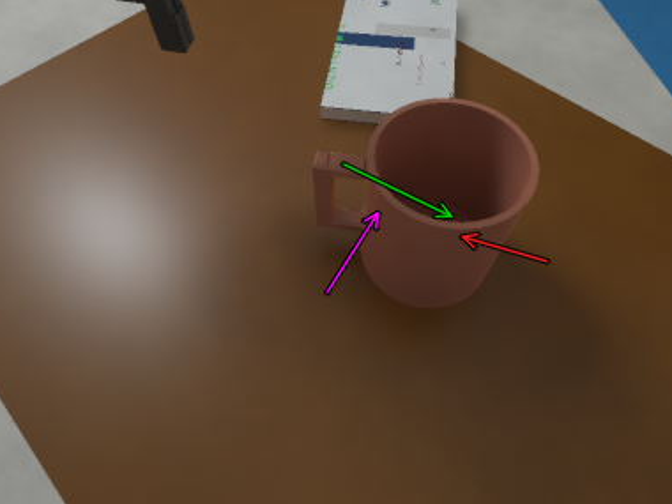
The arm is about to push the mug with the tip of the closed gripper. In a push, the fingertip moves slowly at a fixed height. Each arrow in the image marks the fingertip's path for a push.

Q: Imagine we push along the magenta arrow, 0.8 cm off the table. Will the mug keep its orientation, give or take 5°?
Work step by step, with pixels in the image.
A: The push goes from [326, 292] to [377, 213].
In the image, it goes mostly up.
The center of mass is at [423, 215]. Projected to the push's height, it's at [416, 241].
The push's line passes left of the center of mass.
Pushing up, left of the center of mass, turns it clockwise.
Answer: No
